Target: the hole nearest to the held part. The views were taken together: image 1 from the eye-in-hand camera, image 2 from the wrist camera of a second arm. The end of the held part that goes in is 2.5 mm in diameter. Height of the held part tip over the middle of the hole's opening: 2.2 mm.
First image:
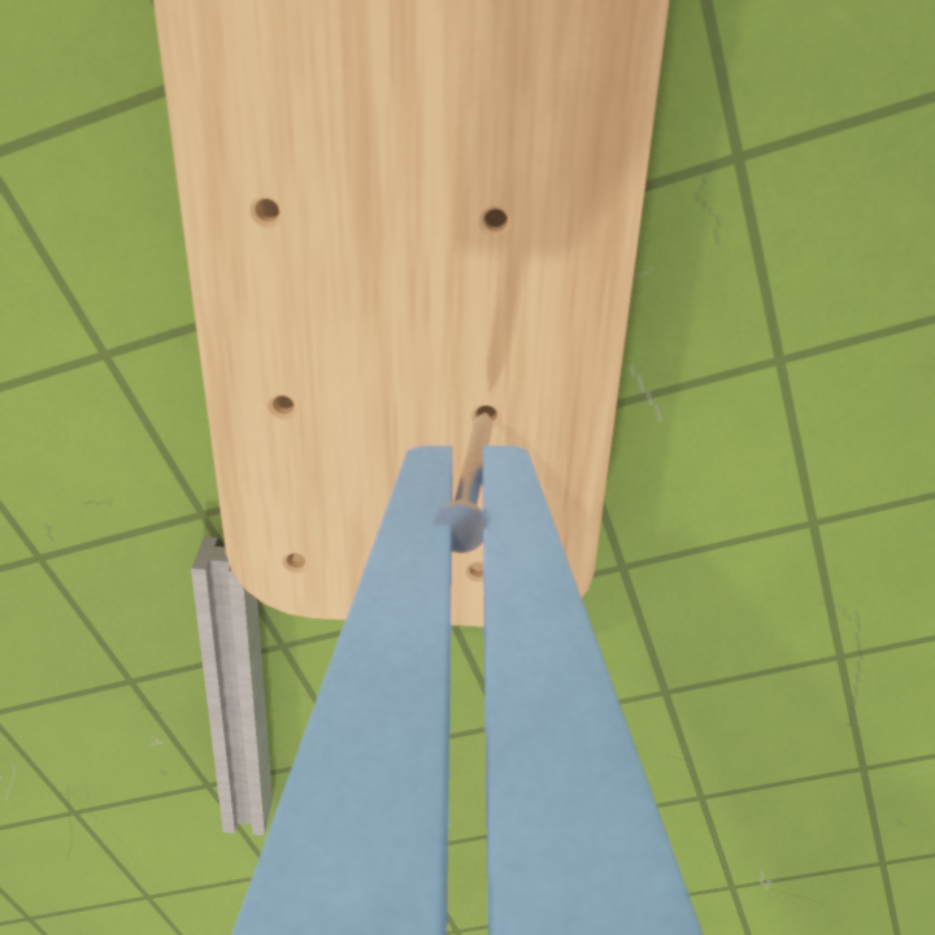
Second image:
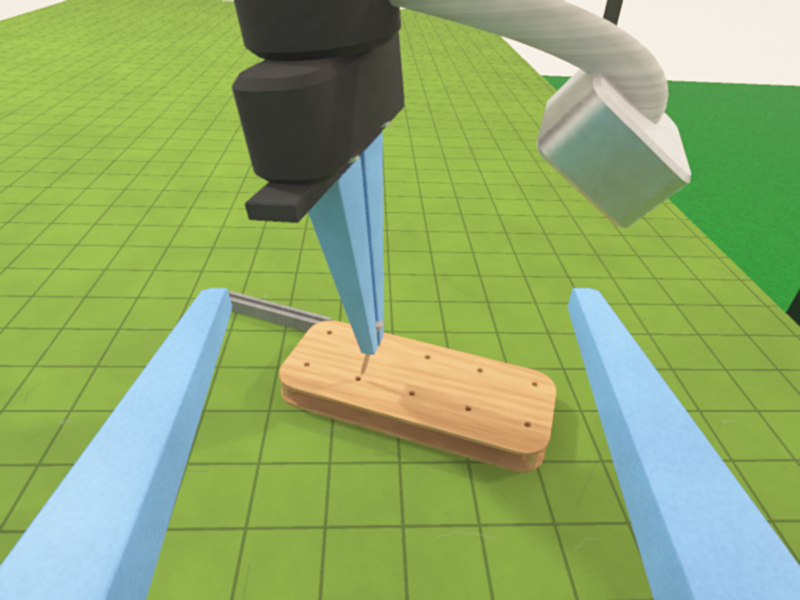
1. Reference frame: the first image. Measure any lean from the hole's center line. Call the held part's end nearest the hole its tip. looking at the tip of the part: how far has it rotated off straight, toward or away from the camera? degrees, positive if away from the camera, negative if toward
+11°
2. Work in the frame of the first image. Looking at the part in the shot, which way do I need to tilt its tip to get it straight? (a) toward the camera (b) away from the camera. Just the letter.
a
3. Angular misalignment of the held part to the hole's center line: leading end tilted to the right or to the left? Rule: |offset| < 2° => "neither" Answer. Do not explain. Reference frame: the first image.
Right
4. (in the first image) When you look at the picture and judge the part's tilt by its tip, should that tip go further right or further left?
The tip should go further left.
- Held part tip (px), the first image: (485, 414)
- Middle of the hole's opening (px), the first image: (486, 416)
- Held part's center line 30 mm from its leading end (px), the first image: (462, 517)
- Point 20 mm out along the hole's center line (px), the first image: (481, 508)
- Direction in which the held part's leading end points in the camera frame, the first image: [0.10, -0.40, 0.91]
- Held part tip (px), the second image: (361, 375)
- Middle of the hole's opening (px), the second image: (358, 378)
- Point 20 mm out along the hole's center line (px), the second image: (358, 346)
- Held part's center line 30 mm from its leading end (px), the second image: (375, 327)
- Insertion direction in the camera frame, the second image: [-0.05, 0.81, 0.58]
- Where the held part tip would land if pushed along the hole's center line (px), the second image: (361, 378)
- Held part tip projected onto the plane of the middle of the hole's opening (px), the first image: (486, 405)
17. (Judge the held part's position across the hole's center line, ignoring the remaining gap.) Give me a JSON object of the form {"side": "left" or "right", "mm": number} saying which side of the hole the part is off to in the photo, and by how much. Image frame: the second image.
{"side": "right", "mm": 2}
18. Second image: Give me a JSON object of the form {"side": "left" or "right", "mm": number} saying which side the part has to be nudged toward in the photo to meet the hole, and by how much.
{"side": "left", "mm": 2}
